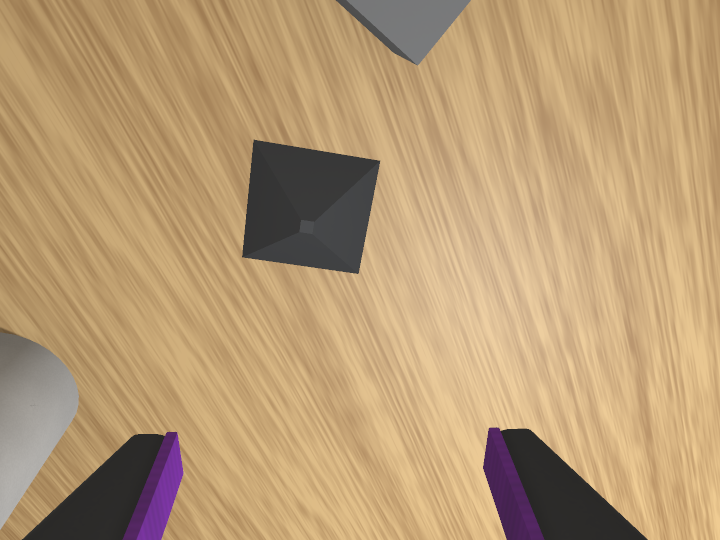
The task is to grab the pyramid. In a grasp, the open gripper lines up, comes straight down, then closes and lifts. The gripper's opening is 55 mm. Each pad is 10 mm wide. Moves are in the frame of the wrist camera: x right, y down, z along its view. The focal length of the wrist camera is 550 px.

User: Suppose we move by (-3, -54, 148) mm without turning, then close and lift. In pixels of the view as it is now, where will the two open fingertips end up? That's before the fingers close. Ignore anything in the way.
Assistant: (282, 221) and (404, 221)

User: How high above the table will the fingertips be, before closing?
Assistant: 1 mm

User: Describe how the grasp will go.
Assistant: A finger hits the pyramid on the way in.

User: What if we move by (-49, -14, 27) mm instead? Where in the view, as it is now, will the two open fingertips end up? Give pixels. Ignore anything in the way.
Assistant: (3, 349) and (246, 347)

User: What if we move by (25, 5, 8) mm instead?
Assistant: (326, 461) and (603, 456)

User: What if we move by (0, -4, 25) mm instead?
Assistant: (217, 398) and (460, 395)

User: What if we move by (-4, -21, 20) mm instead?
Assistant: (193, 322) and (446, 321)

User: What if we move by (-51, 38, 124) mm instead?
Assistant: (154, 444) and (290, 441)

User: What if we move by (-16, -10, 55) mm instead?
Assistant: (186, 351) and (383, 350)

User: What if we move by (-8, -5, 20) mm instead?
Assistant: (173, 396) and (426, 393)
